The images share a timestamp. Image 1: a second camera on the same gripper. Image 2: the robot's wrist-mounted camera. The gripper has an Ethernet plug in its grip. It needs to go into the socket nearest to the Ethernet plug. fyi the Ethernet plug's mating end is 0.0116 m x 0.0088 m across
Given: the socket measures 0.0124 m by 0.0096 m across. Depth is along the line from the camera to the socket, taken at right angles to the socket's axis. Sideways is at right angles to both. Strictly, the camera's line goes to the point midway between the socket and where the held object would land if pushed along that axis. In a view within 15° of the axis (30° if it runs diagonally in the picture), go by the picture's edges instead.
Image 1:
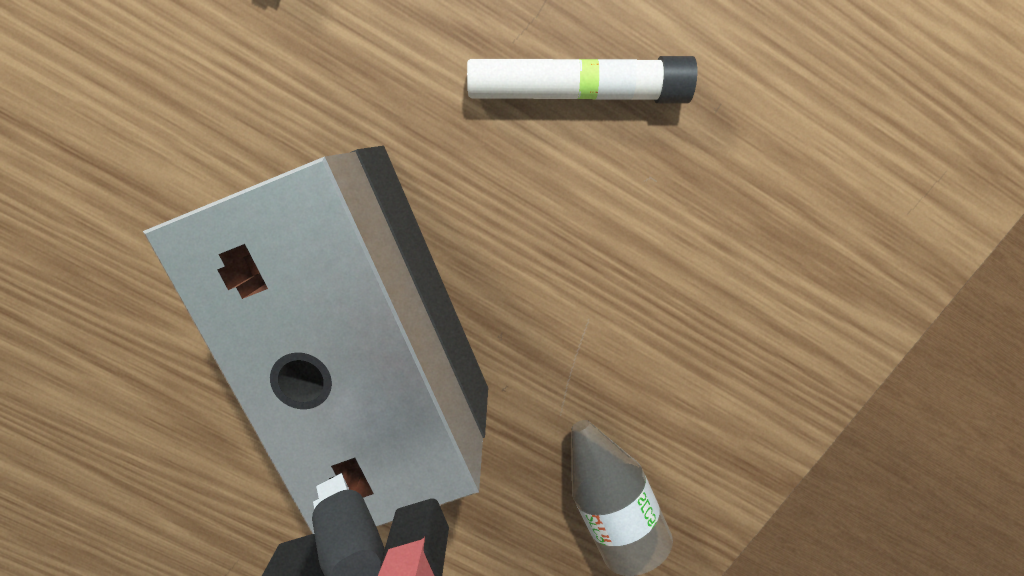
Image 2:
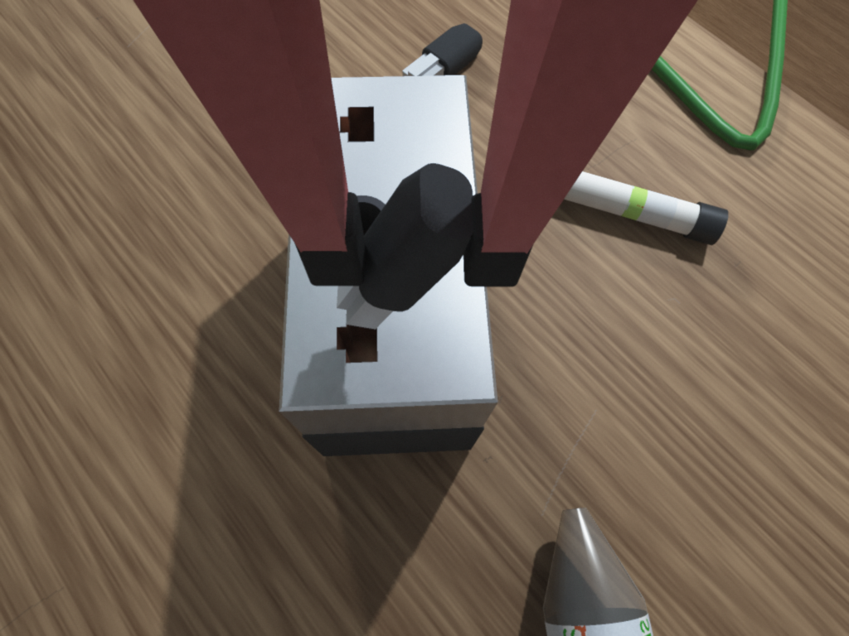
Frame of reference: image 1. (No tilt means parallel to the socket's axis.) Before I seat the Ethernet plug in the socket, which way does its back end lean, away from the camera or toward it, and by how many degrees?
Toward the camera, by 18.9 degrees.
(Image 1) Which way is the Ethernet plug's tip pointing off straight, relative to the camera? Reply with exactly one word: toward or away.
away
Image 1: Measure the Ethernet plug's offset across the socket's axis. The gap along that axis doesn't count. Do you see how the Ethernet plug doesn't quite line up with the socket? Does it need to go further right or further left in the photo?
It needs to go further right.
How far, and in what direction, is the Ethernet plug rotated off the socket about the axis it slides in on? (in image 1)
2.4 degrees clockwise
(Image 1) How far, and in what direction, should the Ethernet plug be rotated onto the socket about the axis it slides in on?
2.4 degrees counterclockwise
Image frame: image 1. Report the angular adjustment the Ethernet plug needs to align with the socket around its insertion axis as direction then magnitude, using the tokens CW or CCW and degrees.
CCW 2.4
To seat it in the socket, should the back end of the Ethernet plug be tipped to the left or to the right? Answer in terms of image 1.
left
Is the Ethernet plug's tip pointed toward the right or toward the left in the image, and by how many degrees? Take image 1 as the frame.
Toward the left, 15.8°
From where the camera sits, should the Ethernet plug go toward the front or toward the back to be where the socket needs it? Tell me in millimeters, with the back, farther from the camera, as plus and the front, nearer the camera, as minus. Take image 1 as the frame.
+3.0 mm
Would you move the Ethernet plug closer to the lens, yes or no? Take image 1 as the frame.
No
